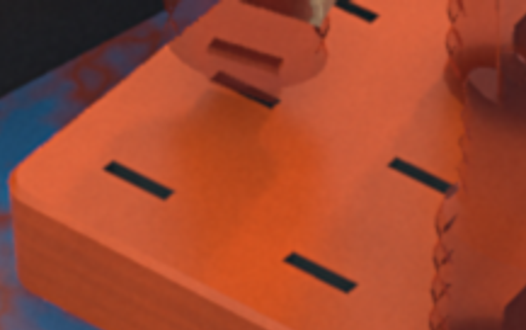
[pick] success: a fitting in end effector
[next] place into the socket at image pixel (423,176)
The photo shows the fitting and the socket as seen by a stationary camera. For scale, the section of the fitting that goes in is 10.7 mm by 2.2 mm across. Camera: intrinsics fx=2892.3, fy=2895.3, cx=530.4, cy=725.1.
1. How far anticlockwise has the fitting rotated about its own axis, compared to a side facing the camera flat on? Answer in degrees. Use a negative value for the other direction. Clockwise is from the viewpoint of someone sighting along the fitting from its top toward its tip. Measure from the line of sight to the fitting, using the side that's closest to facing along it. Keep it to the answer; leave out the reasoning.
-21.4
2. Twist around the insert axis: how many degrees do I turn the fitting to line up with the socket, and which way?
14.0°, clockwise
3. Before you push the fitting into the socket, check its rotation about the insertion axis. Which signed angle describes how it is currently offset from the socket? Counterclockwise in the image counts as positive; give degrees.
+14.0°
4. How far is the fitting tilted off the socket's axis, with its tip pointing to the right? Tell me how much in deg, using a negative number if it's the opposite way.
-1.5
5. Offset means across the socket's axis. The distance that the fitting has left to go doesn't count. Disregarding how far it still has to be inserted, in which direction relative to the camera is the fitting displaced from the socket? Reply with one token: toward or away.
away
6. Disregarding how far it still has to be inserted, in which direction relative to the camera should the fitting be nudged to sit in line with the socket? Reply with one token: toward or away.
toward
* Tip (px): (244, 88)
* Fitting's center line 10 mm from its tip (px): (246, 33)
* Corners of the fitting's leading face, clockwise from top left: (215, 74), (280, 94), (274, 103), (209, 83)
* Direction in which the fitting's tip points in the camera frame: [-0.10, 0.61, 0.79]
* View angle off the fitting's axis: 49.8°
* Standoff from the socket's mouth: 1 mm
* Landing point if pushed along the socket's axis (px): (244, 94)
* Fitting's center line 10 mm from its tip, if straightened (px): (244, 32)
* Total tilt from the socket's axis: 2.1°
